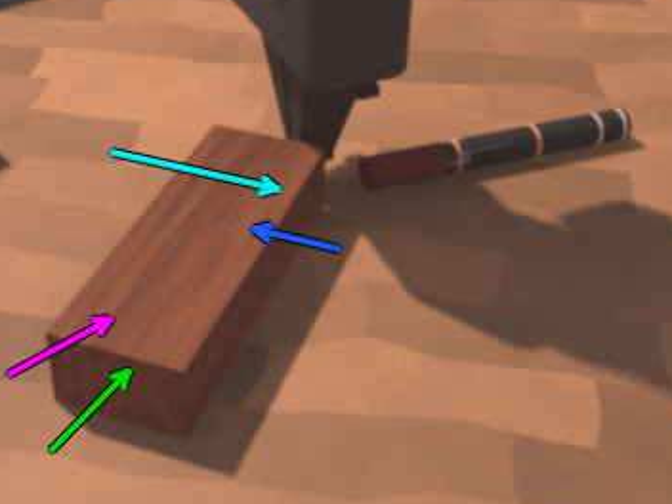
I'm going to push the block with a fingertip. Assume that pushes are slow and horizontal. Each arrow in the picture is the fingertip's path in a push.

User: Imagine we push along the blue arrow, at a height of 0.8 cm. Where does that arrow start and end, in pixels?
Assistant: From (338, 248) to (254, 229)

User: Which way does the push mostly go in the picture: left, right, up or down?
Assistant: left

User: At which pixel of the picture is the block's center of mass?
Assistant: (202, 262)

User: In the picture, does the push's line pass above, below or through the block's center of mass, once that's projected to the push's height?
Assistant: Above it

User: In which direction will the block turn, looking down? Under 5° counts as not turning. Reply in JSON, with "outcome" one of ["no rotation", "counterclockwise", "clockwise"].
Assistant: {"outcome": "counterclockwise"}
